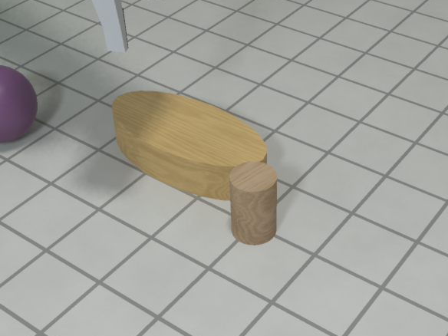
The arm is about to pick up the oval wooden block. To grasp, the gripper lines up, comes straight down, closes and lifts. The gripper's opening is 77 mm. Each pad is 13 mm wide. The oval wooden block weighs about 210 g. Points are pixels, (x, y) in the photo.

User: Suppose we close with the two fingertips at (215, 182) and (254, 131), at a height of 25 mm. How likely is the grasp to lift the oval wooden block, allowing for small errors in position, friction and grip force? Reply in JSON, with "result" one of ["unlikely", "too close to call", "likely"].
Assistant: {"result": "too close to call"}
